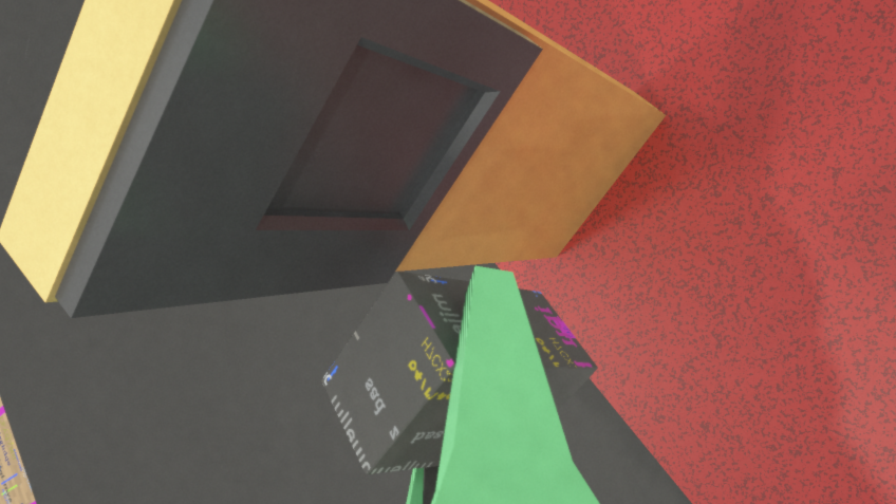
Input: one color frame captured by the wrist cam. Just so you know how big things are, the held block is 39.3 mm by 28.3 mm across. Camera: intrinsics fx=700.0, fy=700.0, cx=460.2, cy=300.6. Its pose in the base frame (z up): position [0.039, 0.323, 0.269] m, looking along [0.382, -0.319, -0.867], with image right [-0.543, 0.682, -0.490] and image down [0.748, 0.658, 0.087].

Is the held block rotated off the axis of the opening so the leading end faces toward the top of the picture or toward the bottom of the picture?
Up

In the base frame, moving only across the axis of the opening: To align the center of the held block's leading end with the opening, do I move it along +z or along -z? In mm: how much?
-z, 0.6 mm

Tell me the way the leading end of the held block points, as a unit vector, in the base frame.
[-0.07, -0.95, -0.30]

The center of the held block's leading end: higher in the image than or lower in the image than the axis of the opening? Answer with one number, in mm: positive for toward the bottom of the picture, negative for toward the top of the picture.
+19.5

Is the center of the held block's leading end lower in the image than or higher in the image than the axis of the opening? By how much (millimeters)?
Lower, 19.5 mm

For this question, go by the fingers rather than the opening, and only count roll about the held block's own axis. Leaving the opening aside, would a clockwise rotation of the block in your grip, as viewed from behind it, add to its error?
Yes

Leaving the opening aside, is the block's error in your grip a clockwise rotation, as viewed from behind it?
Yes

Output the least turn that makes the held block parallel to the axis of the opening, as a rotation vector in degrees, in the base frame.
[-17, 0, 4]

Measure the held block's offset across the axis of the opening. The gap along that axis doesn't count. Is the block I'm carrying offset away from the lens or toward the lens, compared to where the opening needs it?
It's offset away from the lens.

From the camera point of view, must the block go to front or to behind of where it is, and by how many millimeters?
To front, 7.6 mm

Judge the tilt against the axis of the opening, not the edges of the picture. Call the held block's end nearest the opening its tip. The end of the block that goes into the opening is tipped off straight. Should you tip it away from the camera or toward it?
toward

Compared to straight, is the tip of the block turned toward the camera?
No

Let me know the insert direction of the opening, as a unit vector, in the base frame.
[0.00, -1.00, 0.00]

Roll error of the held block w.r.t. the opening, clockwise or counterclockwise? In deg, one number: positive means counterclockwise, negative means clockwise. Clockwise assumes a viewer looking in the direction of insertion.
+3.3

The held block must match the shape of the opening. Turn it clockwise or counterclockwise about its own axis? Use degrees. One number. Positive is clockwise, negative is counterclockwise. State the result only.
+3.3
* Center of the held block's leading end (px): (436, 332)
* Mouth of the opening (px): (390, 153)
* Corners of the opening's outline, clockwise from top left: (362, 50), (491, 97), (408, 224), (268, 221)
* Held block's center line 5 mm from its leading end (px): (447, 351)
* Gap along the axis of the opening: 30.8 mm
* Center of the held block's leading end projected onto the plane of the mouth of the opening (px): (338, 235)
